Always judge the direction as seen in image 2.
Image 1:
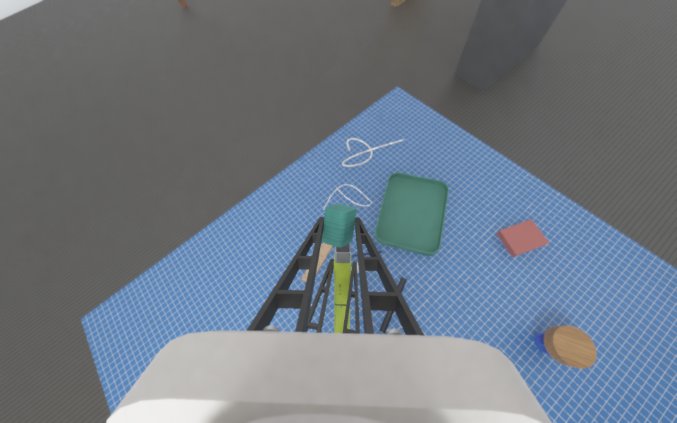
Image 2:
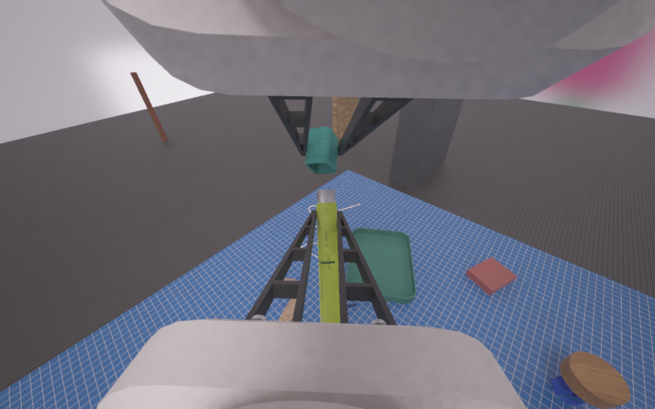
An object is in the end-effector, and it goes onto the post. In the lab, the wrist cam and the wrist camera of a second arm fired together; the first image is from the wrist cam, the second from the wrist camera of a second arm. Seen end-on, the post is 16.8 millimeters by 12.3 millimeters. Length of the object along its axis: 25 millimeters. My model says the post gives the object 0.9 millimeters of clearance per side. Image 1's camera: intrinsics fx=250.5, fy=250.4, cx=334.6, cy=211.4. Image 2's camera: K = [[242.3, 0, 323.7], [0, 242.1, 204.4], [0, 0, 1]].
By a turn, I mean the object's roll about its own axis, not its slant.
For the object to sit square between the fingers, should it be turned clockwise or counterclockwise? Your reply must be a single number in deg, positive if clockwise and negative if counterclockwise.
27.2
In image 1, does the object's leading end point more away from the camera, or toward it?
Away
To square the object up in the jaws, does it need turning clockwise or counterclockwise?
Clockwise
